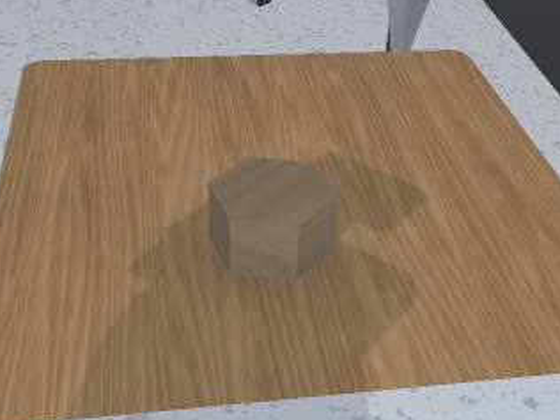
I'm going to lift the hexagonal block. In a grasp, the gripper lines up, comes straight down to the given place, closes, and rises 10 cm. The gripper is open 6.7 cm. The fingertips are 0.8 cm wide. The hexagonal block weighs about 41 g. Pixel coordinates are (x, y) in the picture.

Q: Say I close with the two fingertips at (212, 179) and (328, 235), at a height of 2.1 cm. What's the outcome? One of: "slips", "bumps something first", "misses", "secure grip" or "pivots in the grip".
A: secure grip
